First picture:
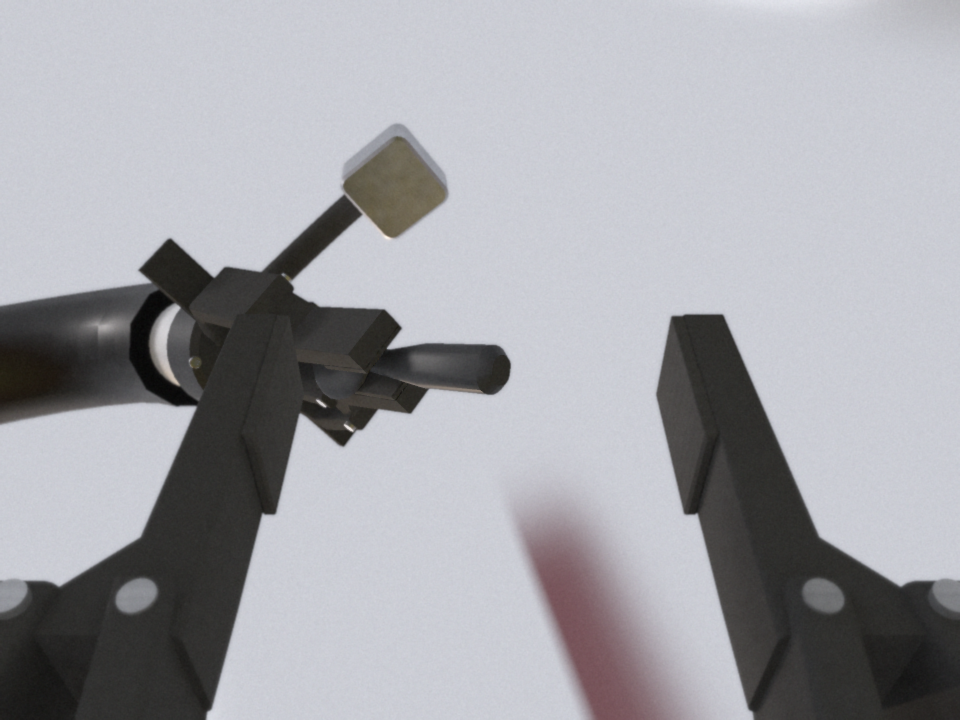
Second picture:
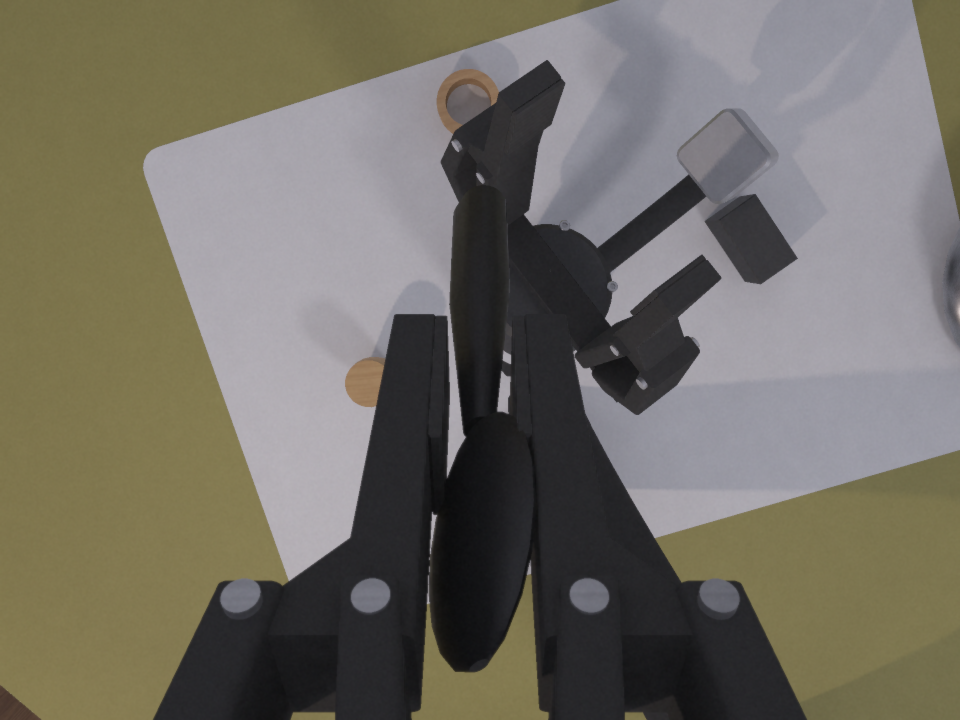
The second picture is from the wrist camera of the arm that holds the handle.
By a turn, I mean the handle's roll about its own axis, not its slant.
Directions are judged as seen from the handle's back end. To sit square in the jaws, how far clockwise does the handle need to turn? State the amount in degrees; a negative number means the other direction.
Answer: -32
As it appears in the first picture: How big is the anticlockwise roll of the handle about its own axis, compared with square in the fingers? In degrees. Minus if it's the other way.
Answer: 32
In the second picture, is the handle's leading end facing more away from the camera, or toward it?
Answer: away
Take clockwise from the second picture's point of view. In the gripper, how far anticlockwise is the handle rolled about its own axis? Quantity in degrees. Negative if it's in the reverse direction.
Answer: -32
